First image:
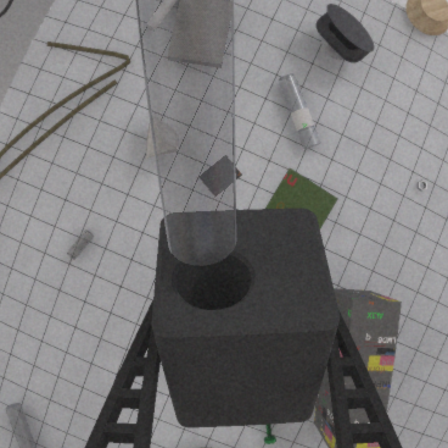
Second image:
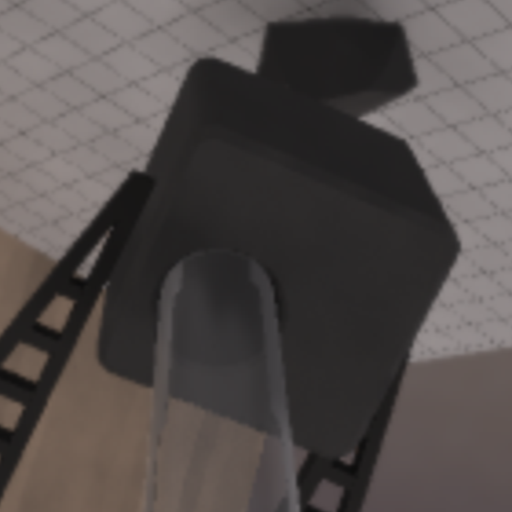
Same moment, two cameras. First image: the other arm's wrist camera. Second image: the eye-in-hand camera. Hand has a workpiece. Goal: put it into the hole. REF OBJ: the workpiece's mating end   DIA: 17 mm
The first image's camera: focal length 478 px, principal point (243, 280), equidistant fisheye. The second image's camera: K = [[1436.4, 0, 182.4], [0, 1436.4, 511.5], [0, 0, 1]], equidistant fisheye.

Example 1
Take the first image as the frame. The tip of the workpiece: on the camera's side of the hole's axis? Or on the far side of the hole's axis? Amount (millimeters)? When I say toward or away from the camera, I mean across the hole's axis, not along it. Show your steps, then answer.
The first image: tip at (202, 242), hole at (213, 277)
The second image: tip at (217, 300), hole at (218, 312)
Let g be the gap along the axis, d the offset away from the first image's camera, and s the offset to the right in the first image
s ≈ -2.1 mm
In the first image it looks 8.6 mm out along the axis: 0.66 g + 0.75 d + 0.01 s = 8.6
In the second image it looks -1.9 mm out along the axis: 0.36 g - 0.86 d + 0.36 s = -1.9
Solving: g = 7.8 mm, d = 4.6 mm
Final answer: far side, 4.6 mm
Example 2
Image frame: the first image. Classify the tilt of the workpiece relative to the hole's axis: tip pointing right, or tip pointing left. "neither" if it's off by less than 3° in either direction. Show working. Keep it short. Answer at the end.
Tip at (202, 242)
50 mm back along its center line: (188, 51)
If it were straight, that would be at (189, 50)
The difference has a component of 1.1 px left
At about 5.48 px/mm, that's 1.1 / 5.48 = 0.2 mm
Its tail end leans asin(0.2 / 50) = 0° that way
Final answer: neither
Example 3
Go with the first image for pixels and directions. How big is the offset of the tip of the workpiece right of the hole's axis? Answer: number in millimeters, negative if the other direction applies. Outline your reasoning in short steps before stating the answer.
Tip at (202, 242), hole at (213, 277)
Gap along the axis ≈ 7.7 mm
Pushed straight in, it lands at (204, 264)
Its miss has a component of 8.1 px left
Scale that way ≈ 3.89 px/mm
Offset = 8.1 / 3.89 = 2.1 mm
Final answer: -2.1
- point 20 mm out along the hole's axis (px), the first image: (209, 218)
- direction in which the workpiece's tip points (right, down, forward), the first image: [0.00, 0.65, 0.76]
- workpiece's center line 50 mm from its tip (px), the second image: (220, 452)
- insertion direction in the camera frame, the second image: [0.01, -0.49, 0.87]
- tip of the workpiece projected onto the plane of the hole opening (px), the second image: (216, 282)
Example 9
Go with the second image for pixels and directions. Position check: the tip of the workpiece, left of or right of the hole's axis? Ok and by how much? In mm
left, 0.1 mm
